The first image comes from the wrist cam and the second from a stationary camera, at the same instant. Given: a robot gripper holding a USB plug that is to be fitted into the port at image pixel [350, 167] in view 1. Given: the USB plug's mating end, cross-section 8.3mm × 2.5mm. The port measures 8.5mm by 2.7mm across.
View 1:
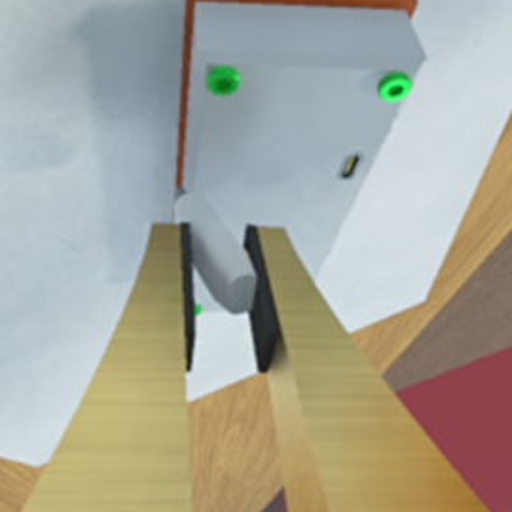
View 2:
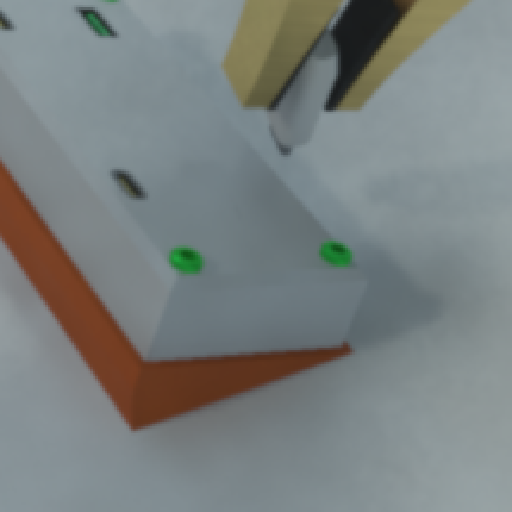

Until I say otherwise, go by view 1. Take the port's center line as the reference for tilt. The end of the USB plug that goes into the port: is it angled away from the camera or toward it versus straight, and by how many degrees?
Away from the camera, 17.4°

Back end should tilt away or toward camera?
away

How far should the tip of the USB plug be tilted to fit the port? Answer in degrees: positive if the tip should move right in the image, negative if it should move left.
+23.0°

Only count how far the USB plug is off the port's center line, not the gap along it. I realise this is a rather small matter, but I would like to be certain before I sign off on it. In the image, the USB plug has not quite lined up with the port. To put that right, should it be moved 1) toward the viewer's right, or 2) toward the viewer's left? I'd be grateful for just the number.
1

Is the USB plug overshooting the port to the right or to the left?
left
